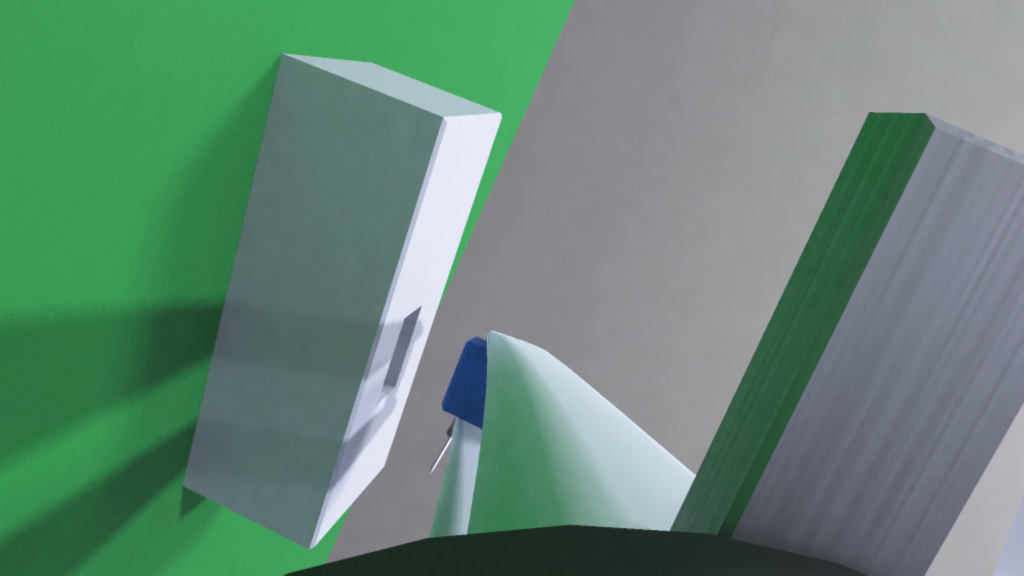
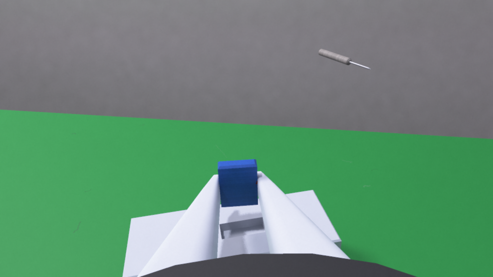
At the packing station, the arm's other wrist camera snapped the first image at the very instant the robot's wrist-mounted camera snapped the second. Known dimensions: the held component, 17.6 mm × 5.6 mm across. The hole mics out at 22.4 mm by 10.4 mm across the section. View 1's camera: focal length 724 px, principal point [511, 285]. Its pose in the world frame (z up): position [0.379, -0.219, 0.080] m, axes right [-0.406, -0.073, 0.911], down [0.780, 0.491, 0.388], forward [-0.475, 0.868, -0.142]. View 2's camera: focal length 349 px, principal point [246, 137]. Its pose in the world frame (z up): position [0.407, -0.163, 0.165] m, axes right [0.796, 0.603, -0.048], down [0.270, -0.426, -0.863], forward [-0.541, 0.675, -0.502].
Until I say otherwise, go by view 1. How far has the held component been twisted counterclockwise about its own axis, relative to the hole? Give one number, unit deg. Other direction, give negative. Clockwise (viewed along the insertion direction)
-7
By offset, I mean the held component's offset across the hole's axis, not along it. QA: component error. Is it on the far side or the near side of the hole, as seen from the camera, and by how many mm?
Far side, 2.7 mm
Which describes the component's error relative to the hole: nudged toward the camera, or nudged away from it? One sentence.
It's nudged away from the camera.
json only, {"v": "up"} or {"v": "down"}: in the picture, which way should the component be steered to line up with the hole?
{"v": "down"}
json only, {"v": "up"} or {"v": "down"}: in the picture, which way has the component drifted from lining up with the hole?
{"v": "up"}
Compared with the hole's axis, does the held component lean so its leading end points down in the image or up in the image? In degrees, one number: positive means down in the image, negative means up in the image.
-1
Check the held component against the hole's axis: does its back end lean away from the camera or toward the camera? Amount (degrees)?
Toward, 1°
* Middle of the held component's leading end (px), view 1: [456, 371]
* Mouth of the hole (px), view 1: [399, 354]
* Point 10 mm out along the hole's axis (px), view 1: [438, 372]
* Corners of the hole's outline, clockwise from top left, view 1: [404, 318], [422, 305], [395, 387], [376, 404]
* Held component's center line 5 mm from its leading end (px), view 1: [475, 380]
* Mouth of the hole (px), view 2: [242, 227]
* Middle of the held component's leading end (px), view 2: [239, 203]
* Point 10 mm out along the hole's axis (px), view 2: [241, 212]
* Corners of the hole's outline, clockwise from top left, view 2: [219, 224], [262, 217], [267, 231], [221, 239]
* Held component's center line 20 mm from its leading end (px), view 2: [237, 170]
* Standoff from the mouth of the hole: 13.0 mm
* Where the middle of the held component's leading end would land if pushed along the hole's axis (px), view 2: [241, 223]
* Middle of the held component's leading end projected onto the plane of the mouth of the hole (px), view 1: [405, 348]
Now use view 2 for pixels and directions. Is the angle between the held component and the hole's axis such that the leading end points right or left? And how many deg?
Left, 1°
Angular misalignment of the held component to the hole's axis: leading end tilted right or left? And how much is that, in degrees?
Left, 1°
